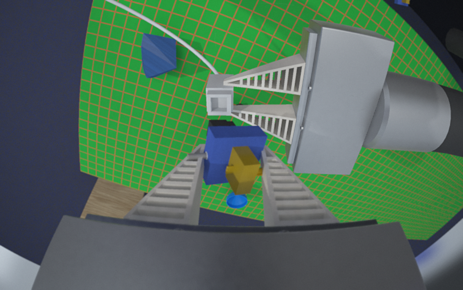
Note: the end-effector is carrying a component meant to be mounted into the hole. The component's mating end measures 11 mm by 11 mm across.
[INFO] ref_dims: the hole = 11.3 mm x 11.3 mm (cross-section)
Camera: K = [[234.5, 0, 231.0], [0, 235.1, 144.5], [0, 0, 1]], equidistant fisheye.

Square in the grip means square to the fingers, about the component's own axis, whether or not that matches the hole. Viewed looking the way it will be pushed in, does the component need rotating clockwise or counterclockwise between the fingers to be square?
counterclockwise

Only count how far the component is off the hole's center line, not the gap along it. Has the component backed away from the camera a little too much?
No

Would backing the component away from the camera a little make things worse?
No

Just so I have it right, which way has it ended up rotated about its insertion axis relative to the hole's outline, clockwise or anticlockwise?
Clockwise

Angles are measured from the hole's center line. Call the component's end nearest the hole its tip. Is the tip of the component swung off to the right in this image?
No.

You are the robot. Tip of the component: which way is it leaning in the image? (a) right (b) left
b

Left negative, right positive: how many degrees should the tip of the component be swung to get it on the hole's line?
21.8°
